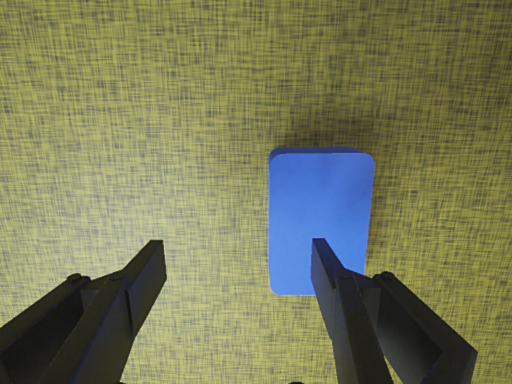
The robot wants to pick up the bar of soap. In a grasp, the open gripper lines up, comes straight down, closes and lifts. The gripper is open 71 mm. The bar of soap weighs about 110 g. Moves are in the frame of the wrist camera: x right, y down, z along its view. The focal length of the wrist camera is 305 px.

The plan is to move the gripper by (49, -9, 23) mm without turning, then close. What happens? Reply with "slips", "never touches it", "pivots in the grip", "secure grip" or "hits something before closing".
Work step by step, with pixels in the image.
Open fingertips: (263, 234) and (390, 233)
Their height above the table: 33 mm
Way in: clear.
Between the pads: nothing. They close 7 mm short of it.
Answer: never touches it

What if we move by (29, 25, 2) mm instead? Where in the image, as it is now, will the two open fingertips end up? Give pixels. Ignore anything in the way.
(225, 310) and (370, 310)

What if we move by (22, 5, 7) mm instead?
(212, 267) and (352, 266)
